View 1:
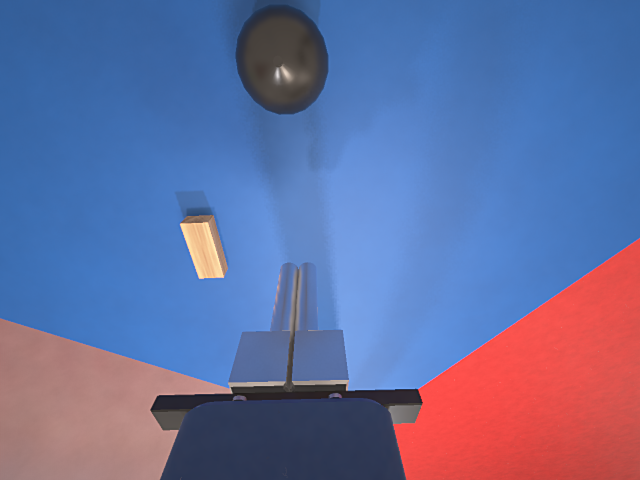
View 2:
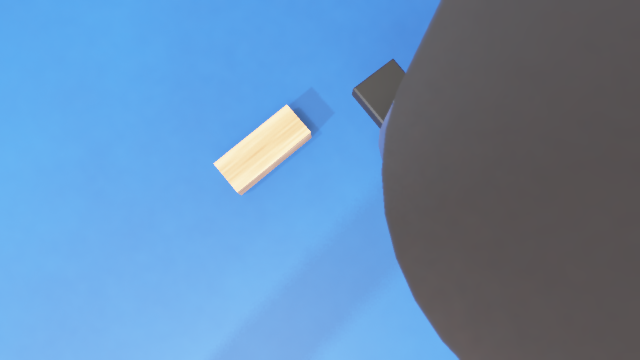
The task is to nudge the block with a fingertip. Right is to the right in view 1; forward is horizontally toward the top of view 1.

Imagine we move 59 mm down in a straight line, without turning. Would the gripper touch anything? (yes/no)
no
